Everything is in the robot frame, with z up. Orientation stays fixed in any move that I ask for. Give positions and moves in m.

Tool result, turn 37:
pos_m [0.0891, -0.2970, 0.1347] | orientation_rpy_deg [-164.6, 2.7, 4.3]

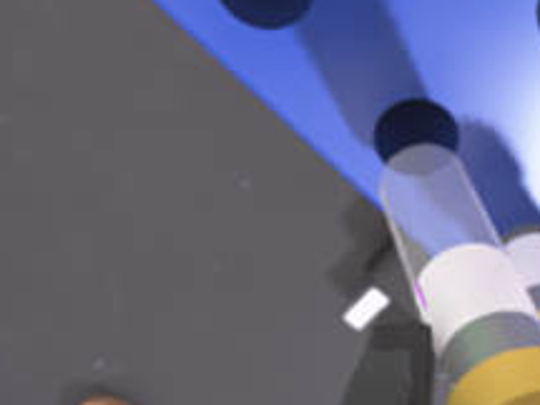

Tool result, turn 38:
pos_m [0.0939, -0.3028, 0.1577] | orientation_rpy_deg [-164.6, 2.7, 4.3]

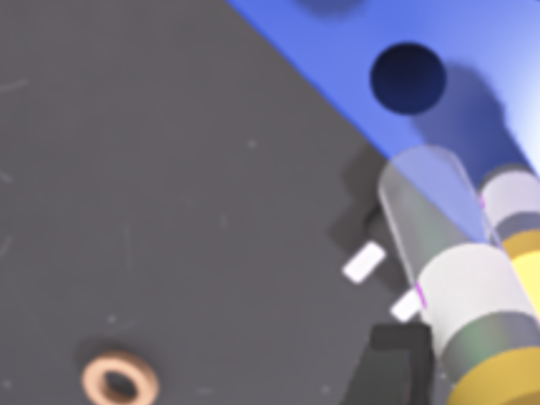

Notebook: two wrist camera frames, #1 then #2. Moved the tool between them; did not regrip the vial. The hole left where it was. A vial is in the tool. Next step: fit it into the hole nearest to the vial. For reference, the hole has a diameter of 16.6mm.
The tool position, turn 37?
[0.0891, -0.2970, 0.1347]
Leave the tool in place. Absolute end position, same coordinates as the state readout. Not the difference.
[0.0939, -0.3028, 0.1577]
